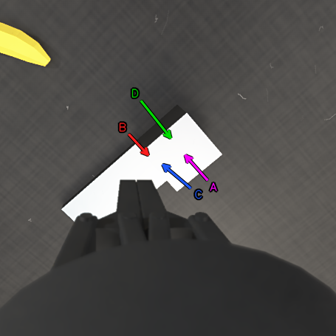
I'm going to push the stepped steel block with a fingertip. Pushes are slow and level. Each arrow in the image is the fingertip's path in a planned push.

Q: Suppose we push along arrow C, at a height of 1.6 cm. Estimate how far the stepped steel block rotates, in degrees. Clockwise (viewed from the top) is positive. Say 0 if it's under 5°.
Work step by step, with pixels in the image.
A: The push goes from [190, 187] to [163, 165].
In the image, it goes mostly left.
The center of mass is at [156, 161].
The push's line passes through the center of mass.
Pushing left, through the center of mass, slides it with almost no turn.
Answer: 0
